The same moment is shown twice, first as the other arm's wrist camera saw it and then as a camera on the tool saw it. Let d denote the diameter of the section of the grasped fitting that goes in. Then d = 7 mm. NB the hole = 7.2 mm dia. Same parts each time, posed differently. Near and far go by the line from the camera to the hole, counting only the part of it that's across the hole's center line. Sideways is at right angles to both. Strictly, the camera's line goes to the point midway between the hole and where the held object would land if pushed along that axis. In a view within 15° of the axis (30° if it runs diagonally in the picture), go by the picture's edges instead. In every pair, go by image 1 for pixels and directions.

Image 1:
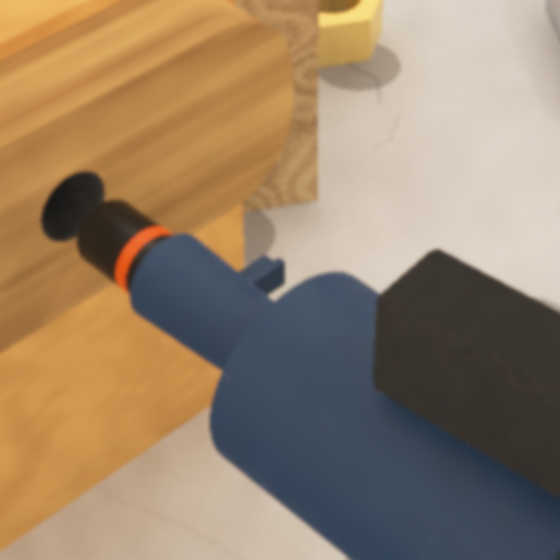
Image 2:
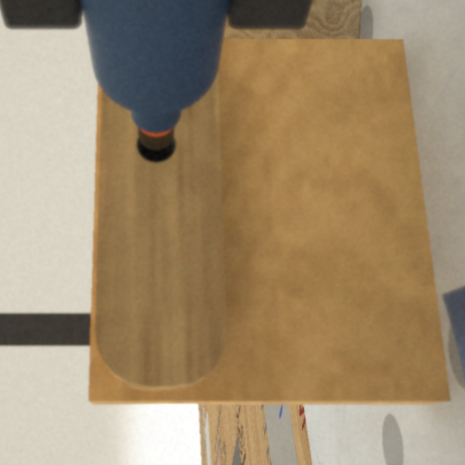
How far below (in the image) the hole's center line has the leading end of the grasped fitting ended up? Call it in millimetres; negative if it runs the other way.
0.0

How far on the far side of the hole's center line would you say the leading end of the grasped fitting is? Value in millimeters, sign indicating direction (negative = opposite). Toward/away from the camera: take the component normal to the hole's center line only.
0.0

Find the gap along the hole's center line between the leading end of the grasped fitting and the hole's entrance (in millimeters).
4.7

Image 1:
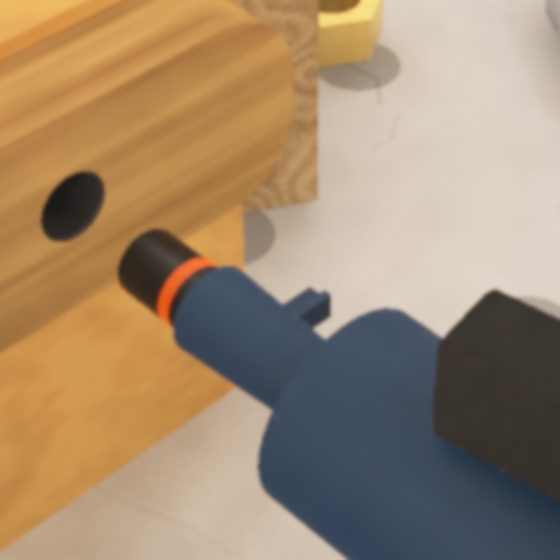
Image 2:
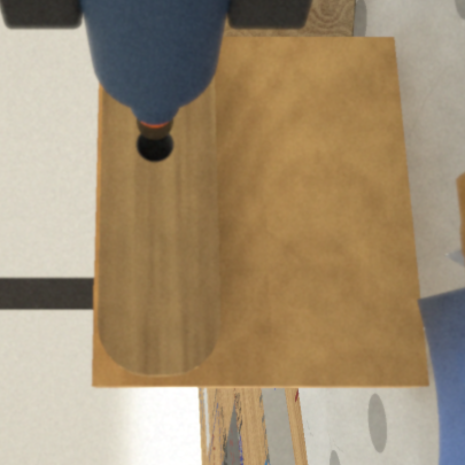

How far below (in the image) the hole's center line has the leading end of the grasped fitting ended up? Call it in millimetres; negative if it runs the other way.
0.0

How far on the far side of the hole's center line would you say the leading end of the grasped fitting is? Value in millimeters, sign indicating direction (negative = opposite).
0.0

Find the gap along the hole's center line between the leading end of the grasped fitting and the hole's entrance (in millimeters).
10.8

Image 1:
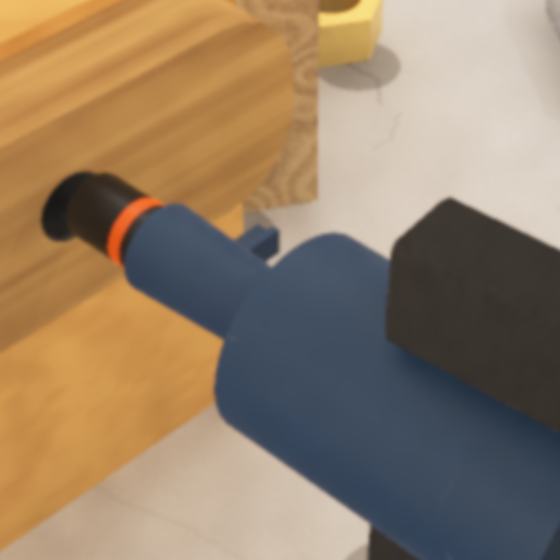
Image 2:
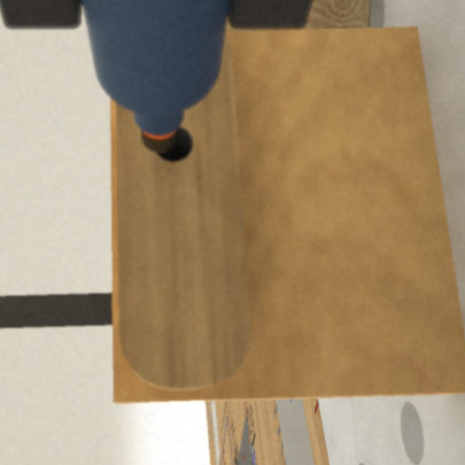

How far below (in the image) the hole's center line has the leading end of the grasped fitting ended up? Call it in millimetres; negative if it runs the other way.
-1.3

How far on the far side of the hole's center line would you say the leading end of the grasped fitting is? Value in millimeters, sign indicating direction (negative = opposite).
-2.4

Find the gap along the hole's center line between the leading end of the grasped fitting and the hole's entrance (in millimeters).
3.7

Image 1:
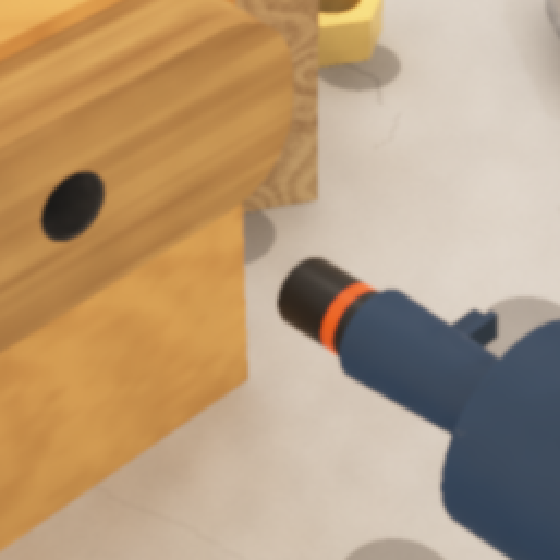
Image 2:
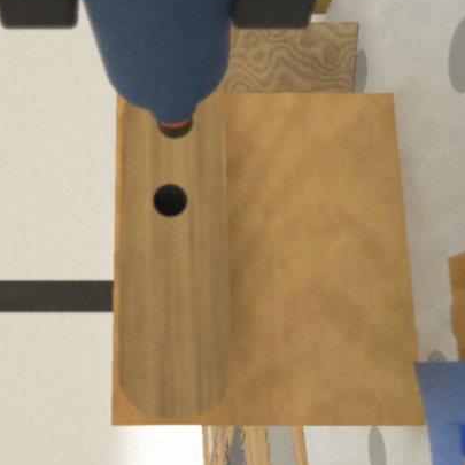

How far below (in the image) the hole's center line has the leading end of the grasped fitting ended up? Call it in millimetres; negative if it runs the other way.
-6.5

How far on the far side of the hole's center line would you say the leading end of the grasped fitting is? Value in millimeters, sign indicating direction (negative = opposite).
5.2

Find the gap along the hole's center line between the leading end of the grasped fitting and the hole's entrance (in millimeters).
23.7

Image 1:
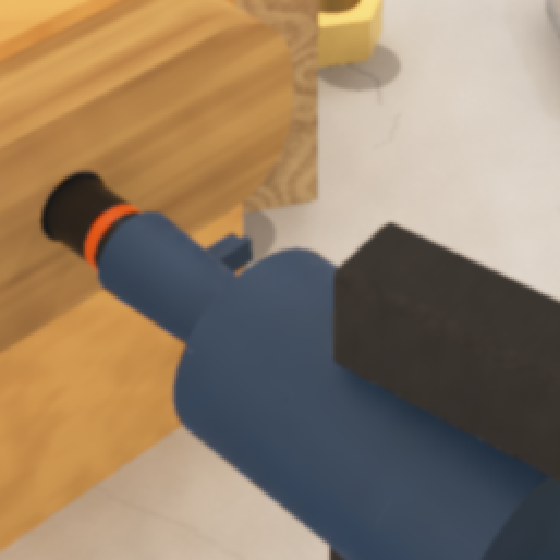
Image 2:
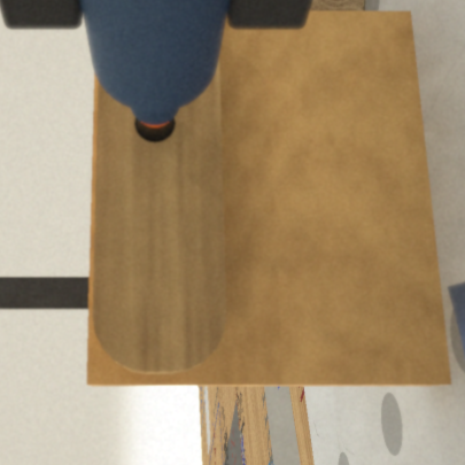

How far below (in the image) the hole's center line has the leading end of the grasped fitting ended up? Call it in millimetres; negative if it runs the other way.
0.0

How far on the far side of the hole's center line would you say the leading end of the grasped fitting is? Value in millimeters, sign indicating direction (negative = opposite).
0.0

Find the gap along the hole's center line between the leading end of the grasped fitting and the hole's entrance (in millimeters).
0.1
